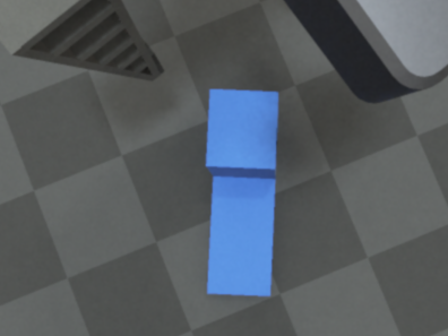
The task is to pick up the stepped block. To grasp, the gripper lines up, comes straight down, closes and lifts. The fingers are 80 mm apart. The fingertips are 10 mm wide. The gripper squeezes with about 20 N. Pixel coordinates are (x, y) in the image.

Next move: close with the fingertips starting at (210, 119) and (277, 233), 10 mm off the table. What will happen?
A finger hits the stepped block on the way in.
